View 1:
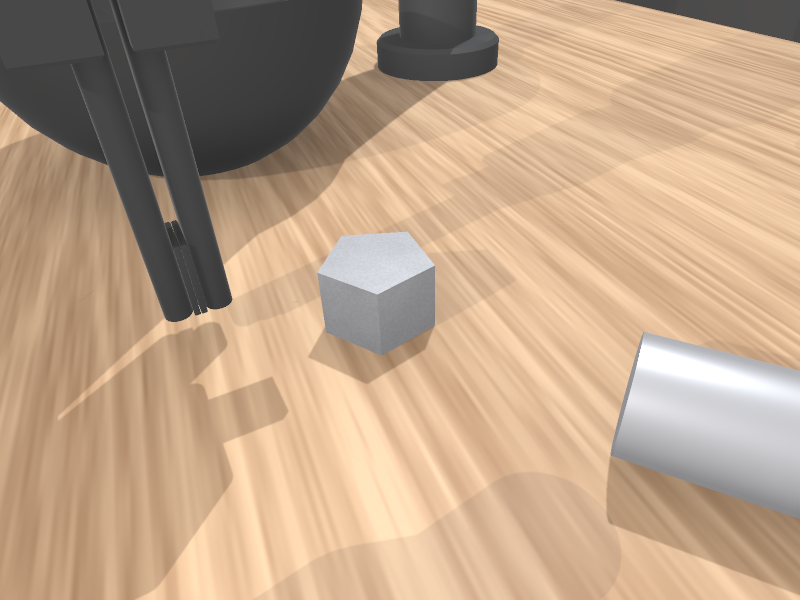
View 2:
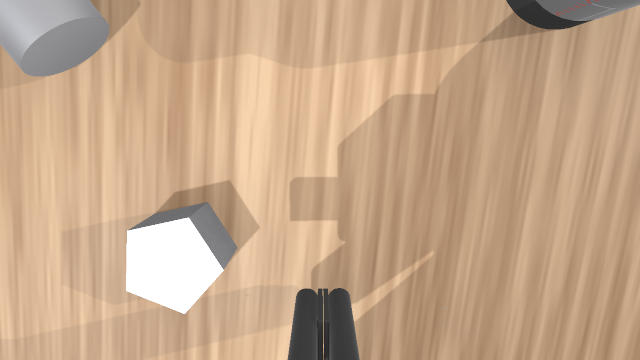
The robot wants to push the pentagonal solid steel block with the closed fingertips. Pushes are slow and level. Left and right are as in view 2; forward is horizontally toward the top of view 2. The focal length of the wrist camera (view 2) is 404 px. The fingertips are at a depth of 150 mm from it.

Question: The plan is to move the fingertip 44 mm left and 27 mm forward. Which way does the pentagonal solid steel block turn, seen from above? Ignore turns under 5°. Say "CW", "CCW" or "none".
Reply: CCW
